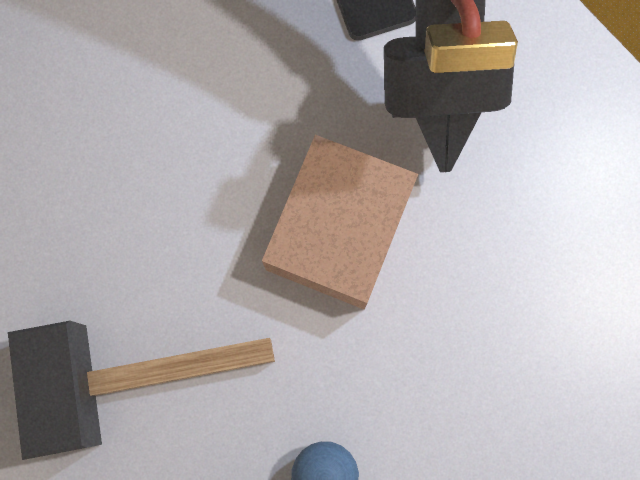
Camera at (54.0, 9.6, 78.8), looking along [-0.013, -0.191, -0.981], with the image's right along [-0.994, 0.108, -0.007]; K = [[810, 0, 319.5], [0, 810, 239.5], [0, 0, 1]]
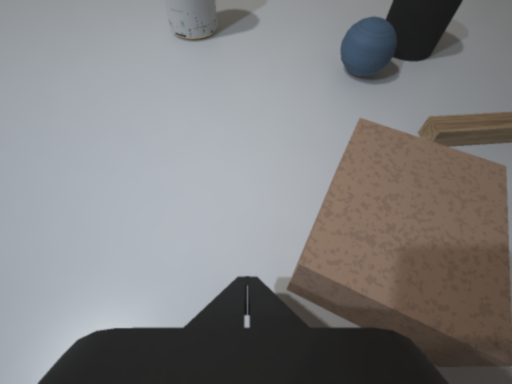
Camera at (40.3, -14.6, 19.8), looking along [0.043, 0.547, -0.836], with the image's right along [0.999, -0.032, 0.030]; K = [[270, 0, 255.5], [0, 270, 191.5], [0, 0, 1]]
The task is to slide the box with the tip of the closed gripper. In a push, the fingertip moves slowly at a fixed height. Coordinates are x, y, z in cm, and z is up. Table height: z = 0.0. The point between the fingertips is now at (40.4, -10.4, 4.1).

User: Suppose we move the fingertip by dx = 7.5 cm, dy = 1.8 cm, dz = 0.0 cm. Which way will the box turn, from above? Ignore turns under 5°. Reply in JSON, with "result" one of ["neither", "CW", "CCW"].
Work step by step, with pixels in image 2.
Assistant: The push goes from (247, 280) to (368, 249).
In image 2, it goes mostly right.
The center of mass is at (395, 228). Projected to the push's height, it's at (404, 219).
The push's line passes below the center of mass.
Pushing right, below the center of mass, turns it counterclockwise.
Answer: {"result": "CCW"}

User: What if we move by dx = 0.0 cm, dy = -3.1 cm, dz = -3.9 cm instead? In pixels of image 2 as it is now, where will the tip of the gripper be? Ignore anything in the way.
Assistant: (248, 347)

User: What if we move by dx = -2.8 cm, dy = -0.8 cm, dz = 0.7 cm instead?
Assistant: (195, 293)

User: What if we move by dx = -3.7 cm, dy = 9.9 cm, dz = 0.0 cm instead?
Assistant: (196, 150)
